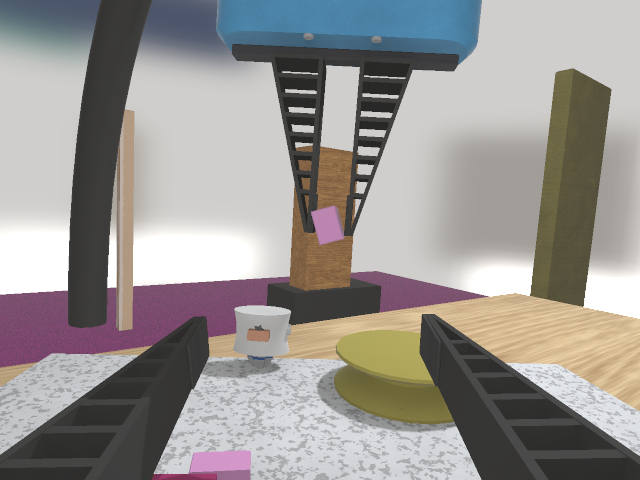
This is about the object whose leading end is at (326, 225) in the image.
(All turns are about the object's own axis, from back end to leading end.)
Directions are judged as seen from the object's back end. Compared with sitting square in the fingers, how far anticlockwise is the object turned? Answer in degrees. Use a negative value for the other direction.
-20
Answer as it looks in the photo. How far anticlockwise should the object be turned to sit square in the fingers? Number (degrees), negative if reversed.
-20
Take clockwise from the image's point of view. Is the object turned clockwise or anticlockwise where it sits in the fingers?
Anticlockwise
